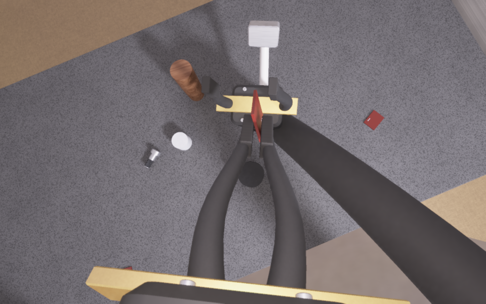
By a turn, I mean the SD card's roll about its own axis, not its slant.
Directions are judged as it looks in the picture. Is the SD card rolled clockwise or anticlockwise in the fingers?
anticlockwise
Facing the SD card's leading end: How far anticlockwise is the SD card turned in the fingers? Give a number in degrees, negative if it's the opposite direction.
-17
